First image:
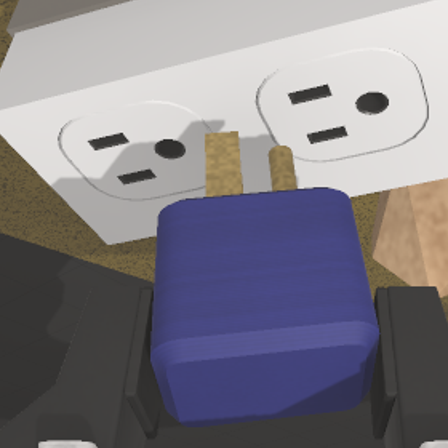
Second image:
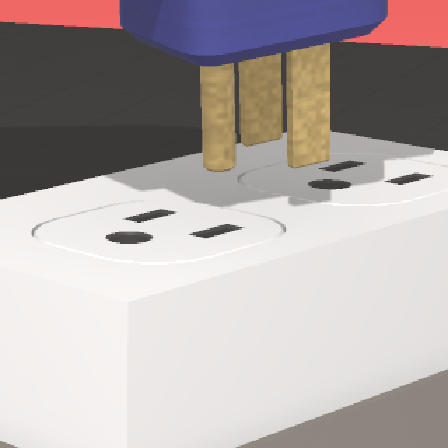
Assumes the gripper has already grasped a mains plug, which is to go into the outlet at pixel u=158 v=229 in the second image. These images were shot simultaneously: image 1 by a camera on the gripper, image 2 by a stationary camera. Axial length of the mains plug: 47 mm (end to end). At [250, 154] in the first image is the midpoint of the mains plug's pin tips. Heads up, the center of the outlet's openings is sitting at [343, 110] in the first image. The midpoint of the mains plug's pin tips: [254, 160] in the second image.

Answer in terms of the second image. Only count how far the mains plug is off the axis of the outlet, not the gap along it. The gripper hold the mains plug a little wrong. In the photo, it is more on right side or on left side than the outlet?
Right side
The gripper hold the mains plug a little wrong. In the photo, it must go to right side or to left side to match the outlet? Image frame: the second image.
Left side
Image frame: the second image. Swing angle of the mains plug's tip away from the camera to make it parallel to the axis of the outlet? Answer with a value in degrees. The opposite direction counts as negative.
-6
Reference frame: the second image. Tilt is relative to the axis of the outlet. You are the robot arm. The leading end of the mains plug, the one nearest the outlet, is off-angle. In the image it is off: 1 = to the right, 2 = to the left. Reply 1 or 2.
1
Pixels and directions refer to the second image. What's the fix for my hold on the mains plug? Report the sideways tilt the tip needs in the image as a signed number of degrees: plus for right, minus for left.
-2°
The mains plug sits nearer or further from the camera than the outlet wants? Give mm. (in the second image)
Further, 14 mm.
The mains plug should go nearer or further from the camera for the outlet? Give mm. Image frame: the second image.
Nearer, 14 mm.
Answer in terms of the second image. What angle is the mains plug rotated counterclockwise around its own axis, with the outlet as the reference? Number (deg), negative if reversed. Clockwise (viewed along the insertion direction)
-18
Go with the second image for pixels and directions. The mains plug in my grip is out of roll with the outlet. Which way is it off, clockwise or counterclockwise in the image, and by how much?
Clockwise, by 18°.
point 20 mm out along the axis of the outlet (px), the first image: [351, 191]
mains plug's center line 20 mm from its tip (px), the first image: [257, 237]
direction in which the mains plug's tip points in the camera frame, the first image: [-0.11, -0.67, 0.74]
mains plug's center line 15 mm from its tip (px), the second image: [252, 60]
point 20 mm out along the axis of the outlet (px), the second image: [159, 89]
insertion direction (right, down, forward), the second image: [0.03, 0.95, 0.30]
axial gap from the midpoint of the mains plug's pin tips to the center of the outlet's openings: 7 mm
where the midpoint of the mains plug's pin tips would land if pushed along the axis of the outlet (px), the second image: [253, 206]
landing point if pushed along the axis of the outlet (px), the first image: [251, 127]
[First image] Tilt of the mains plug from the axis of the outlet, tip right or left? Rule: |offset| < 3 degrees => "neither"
left
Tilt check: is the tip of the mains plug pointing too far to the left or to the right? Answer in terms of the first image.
left
